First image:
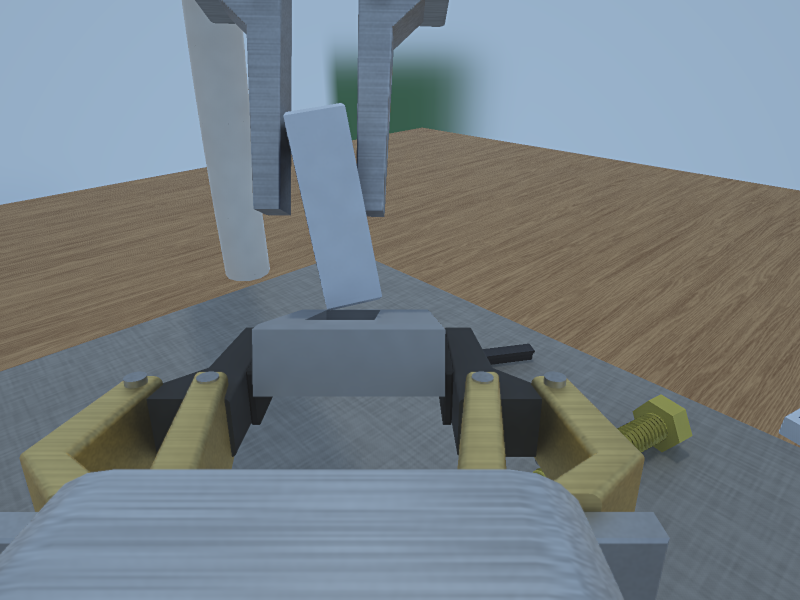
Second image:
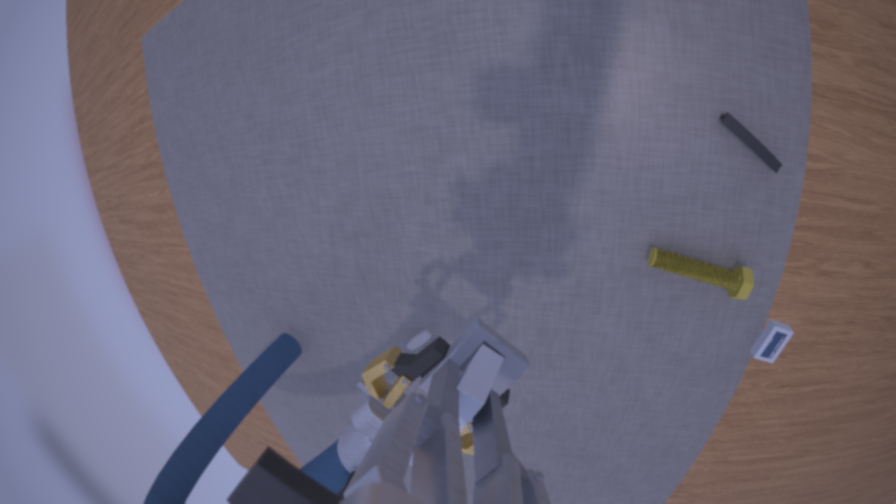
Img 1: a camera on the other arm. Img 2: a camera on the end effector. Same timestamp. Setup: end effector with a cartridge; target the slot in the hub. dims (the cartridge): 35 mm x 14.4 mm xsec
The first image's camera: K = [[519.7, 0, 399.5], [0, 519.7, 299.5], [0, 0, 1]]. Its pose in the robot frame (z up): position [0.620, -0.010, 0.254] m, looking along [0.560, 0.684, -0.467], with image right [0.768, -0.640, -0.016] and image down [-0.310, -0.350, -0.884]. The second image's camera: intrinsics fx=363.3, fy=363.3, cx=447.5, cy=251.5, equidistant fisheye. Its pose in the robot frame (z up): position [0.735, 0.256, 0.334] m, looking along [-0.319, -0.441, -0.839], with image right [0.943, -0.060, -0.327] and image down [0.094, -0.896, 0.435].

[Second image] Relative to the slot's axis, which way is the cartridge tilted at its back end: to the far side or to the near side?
Far side
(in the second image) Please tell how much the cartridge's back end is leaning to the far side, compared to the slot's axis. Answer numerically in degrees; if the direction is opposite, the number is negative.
2
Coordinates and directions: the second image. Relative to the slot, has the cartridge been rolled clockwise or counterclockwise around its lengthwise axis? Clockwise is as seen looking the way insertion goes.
Counterclockwise
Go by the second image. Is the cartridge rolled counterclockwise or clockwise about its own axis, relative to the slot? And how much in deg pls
Counterclockwise, 10 deg
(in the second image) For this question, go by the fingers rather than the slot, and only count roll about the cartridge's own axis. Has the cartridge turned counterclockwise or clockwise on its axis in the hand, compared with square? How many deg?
Counterclockwise, 11 deg
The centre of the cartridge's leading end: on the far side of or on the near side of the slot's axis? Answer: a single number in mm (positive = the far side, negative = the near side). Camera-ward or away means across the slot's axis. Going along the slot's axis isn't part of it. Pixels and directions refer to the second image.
-2
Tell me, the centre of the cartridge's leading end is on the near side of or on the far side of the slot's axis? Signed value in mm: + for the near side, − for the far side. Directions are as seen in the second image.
2
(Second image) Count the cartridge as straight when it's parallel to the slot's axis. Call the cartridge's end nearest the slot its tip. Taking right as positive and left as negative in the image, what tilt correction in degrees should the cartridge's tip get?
-16°
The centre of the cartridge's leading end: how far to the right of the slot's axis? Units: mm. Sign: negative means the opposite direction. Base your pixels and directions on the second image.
2
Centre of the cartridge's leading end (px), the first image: x=348, y=291
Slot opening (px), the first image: x=347, y=314
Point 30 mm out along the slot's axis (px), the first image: x=347, y=207
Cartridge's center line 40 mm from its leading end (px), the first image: x=318, y=148
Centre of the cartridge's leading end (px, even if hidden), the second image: x=478, y=371
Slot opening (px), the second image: x=474, y=370
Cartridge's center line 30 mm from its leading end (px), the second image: x=463, y=398
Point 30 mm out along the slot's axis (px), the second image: x=475, y=395
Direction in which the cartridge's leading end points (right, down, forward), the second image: [0.32, -0.18, 0.93]
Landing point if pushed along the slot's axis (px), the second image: x=477, y=366
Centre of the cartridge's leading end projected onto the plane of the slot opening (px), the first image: x=348, y=313
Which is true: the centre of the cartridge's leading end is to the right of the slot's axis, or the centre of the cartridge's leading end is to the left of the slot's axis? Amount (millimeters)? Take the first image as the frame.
0 mm
